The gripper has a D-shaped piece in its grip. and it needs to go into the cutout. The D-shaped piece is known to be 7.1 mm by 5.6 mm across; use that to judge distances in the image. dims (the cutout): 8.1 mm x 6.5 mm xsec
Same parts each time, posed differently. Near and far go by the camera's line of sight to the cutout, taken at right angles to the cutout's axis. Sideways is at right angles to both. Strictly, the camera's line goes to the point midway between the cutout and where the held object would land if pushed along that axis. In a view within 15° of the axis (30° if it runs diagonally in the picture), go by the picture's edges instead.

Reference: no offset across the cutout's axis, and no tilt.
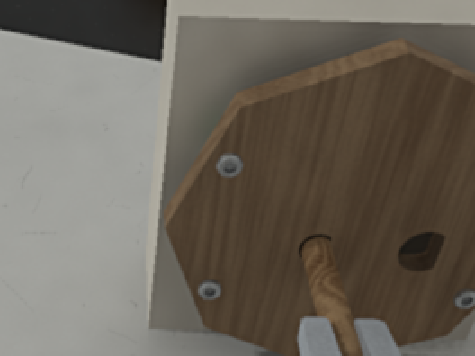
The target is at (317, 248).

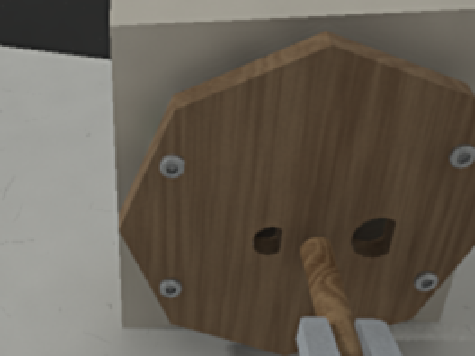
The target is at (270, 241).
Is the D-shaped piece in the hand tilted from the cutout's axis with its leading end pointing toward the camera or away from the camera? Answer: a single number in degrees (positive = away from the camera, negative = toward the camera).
0
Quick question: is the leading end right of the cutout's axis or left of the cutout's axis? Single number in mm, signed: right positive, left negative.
9.4
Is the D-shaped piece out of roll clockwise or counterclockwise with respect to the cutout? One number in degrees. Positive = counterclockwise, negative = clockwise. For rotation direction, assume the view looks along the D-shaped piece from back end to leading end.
-15
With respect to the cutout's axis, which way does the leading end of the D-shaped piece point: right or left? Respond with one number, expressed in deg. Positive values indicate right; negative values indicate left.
0
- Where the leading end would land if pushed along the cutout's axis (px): (313, 238)

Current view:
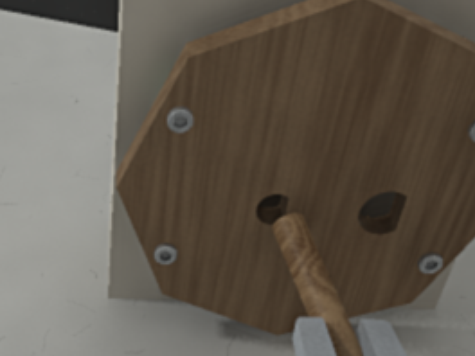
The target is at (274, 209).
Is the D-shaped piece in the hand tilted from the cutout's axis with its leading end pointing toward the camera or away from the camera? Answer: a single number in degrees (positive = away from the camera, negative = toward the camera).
-22
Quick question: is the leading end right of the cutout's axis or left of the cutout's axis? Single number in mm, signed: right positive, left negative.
2.1
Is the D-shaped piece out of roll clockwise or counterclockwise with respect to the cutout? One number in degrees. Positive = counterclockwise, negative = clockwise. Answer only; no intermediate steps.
-11
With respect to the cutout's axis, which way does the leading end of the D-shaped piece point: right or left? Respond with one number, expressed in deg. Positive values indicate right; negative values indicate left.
-8
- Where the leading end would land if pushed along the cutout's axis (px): (286, 216)

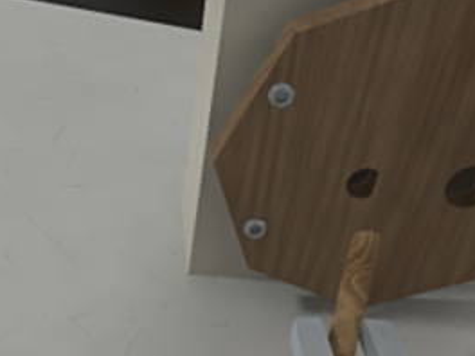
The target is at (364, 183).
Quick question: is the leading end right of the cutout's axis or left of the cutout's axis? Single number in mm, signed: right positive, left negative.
-3.5
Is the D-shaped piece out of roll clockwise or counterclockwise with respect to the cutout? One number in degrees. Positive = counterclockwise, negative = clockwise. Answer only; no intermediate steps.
0
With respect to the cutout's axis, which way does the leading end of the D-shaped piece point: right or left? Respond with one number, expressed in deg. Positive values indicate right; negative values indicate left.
20
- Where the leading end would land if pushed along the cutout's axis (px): (356, 209)

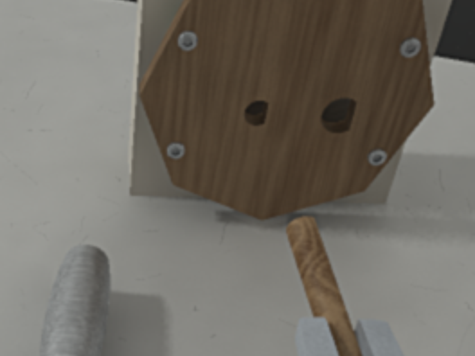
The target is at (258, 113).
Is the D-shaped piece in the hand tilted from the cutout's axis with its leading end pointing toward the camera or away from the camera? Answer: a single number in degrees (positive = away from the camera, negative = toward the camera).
-16
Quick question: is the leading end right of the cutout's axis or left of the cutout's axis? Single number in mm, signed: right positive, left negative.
3.5
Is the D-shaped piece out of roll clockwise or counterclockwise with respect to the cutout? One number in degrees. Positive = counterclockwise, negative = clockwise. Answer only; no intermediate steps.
0
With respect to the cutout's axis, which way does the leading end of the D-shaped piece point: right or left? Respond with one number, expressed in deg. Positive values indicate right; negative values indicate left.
-3
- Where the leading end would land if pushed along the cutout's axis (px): (262, 77)

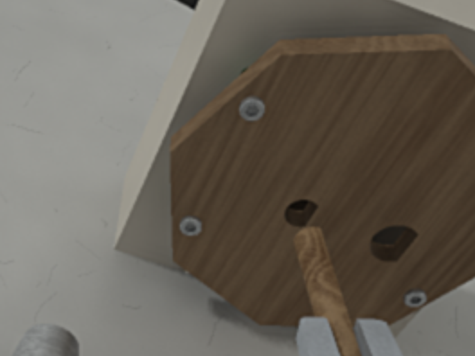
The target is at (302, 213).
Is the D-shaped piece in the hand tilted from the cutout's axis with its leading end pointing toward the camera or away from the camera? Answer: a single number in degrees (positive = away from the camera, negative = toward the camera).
-6
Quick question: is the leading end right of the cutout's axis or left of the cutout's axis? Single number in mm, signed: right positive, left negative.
1.1
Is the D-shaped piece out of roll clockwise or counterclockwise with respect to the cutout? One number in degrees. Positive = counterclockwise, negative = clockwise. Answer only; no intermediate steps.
21
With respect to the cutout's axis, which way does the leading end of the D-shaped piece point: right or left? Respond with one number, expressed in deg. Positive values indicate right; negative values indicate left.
-8
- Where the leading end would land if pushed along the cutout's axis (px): (306, 207)

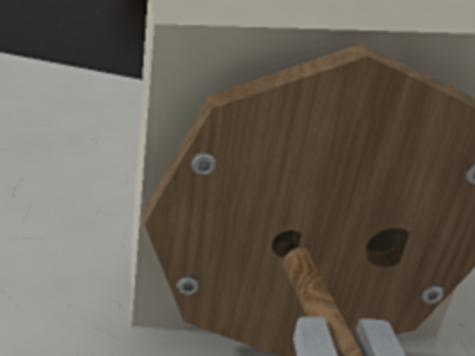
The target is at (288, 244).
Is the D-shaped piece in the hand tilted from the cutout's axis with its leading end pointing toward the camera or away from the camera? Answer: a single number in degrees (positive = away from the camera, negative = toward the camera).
2
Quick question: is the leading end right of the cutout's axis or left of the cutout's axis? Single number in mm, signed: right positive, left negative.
1.1
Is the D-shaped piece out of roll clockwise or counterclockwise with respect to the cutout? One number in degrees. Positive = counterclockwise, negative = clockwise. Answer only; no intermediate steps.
16
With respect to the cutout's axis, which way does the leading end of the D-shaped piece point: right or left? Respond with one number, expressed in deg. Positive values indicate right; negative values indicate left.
-7
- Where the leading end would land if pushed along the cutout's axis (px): (291, 236)

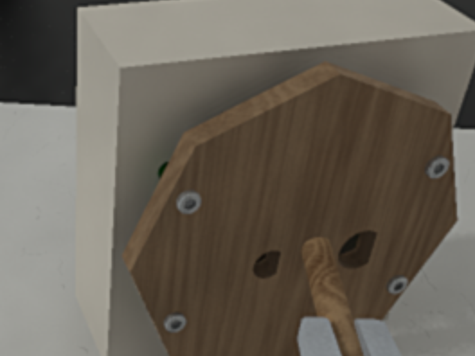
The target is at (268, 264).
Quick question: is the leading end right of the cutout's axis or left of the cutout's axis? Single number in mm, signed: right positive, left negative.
10.6
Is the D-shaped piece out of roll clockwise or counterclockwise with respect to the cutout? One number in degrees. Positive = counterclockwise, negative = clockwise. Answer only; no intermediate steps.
0
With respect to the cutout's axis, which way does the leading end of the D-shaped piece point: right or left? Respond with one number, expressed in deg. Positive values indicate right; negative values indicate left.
15
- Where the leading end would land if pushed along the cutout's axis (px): (302, 231)
